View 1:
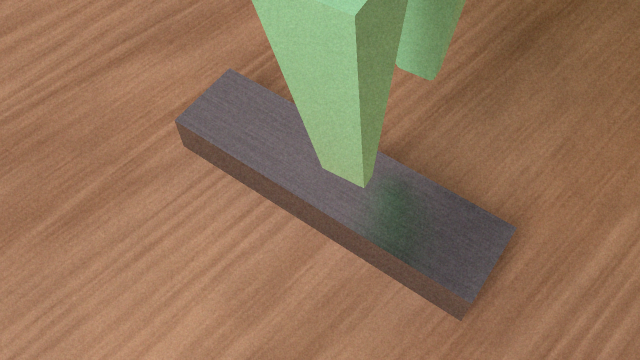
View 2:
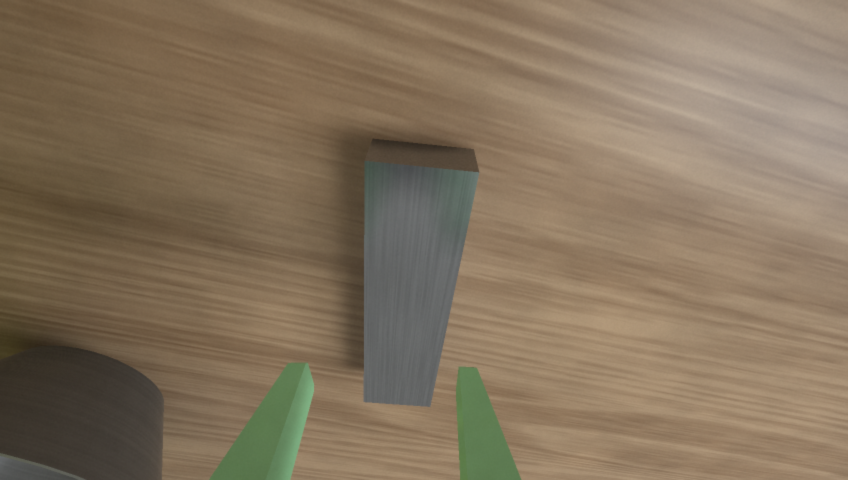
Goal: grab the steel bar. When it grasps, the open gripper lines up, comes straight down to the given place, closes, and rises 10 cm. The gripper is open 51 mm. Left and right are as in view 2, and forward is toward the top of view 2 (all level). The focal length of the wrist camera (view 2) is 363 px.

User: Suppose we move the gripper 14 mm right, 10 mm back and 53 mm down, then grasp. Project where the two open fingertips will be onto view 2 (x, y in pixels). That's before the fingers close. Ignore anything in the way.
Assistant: (372, 288) and (478, 291)

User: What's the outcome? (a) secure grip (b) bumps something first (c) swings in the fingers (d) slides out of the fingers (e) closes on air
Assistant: b

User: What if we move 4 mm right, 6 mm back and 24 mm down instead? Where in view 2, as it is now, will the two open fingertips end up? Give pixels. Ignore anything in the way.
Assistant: (338, 330) and (461, 333)

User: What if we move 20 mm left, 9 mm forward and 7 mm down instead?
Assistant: (255, 341) and (400, 344)

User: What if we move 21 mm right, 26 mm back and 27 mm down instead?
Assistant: (385, 355) and (498, 358)

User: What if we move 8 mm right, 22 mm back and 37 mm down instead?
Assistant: (358, 332) and (467, 335)
